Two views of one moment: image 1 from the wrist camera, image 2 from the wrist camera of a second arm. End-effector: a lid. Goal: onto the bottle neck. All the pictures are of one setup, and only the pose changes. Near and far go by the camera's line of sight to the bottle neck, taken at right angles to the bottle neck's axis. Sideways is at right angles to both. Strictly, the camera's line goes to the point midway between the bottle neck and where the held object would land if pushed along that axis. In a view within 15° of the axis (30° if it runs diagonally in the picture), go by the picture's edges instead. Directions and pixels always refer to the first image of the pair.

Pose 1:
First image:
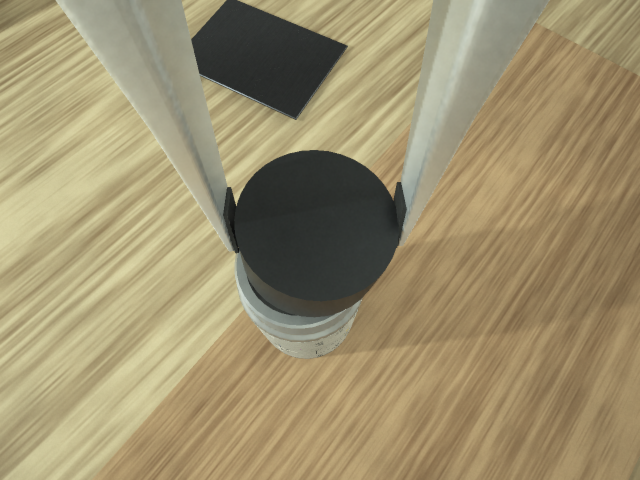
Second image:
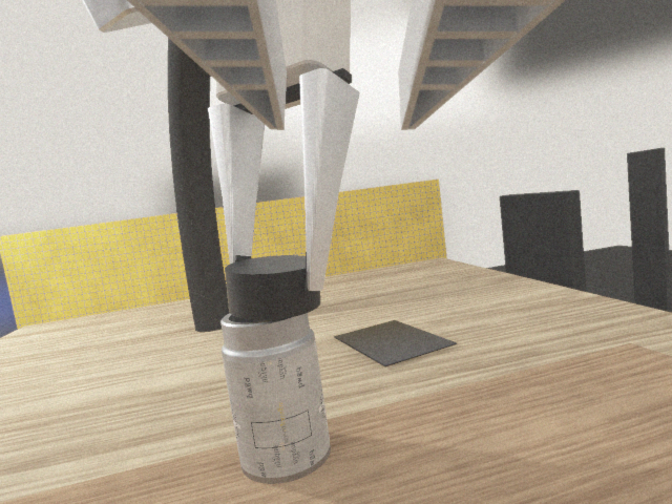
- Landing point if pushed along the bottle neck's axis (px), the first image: (312, 249)

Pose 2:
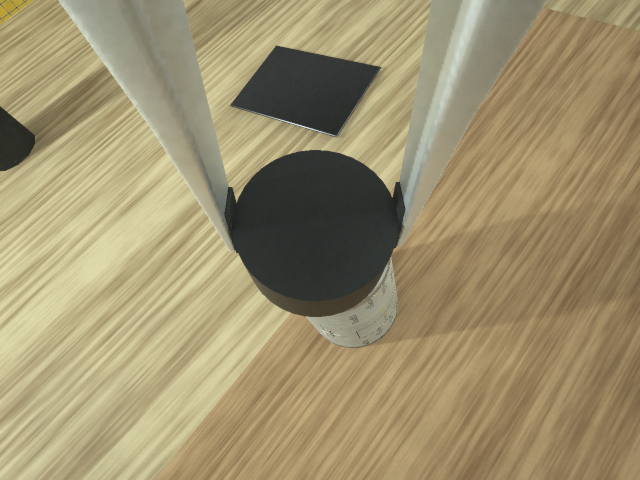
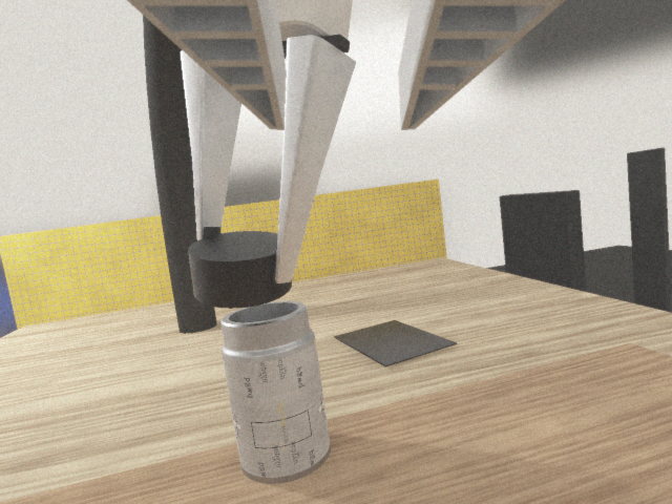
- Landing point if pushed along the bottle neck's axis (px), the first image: (325, 265)

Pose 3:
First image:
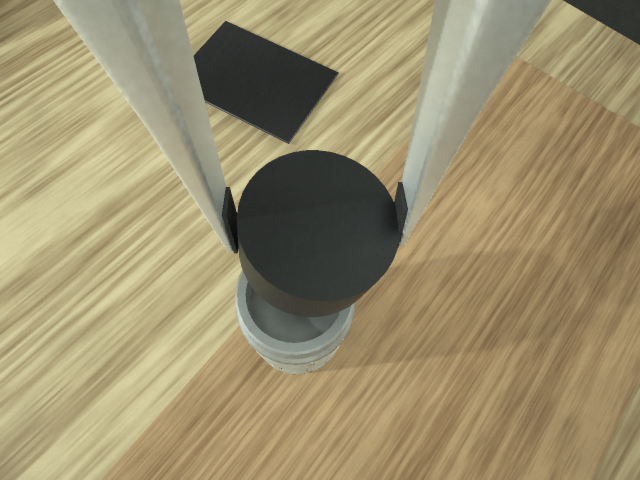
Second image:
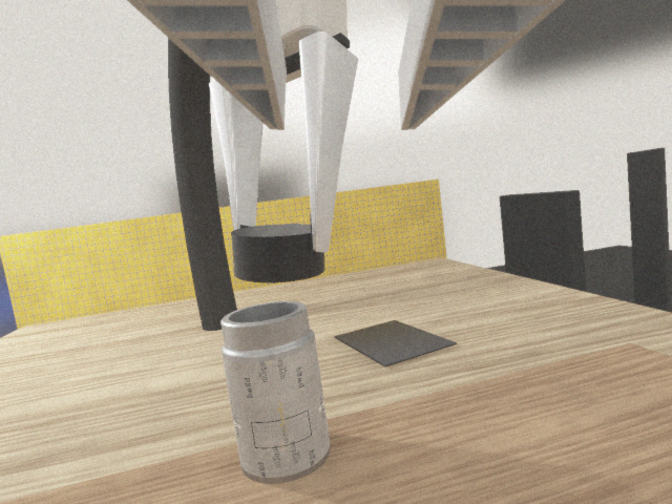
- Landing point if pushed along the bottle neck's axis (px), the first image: (309, 264)

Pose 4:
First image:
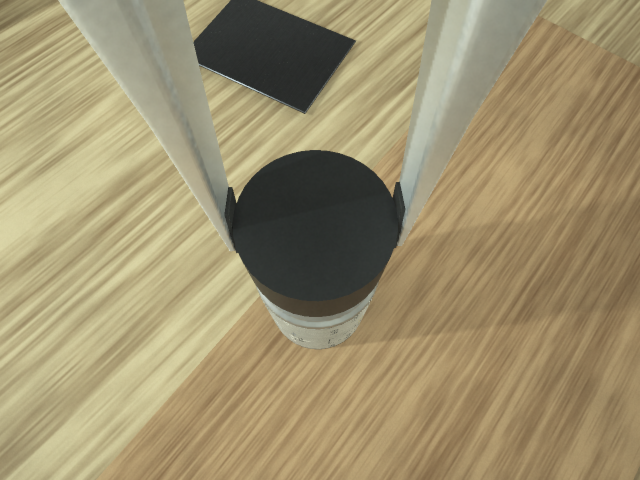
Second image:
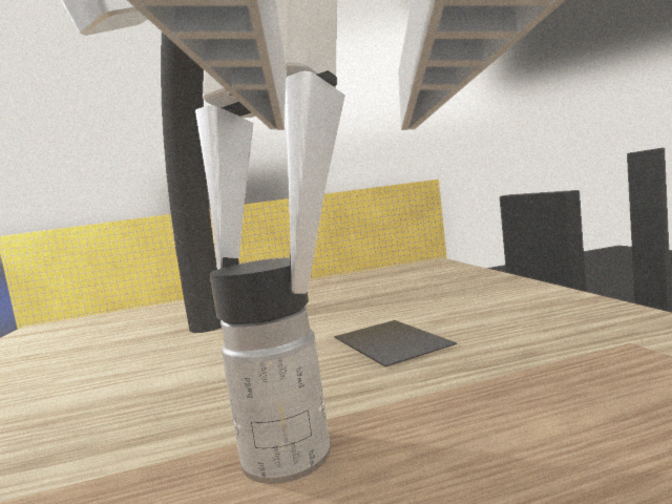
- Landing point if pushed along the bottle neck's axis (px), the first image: (316, 249)
